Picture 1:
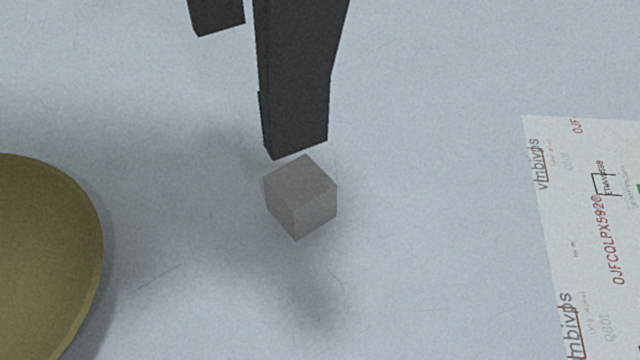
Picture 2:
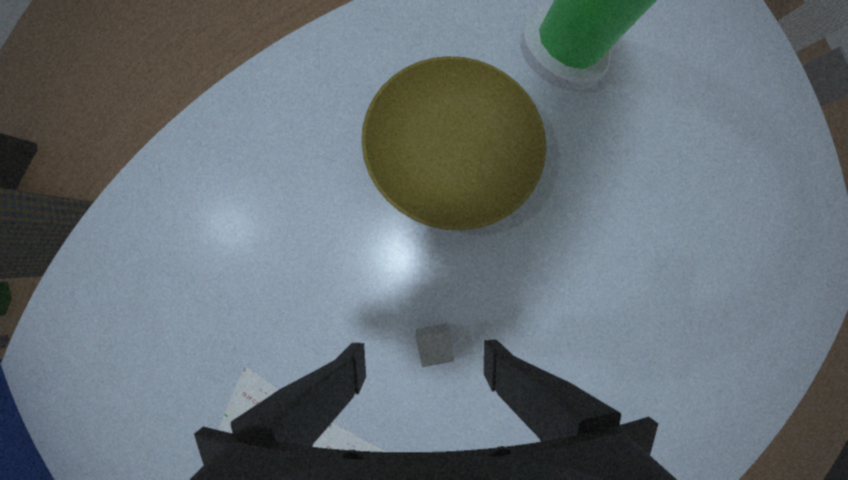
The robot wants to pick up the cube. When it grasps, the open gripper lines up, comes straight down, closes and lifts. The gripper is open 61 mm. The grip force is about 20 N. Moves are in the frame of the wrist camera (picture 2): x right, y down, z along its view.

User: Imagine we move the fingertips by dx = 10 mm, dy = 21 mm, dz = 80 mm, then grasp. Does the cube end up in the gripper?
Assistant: Yes.
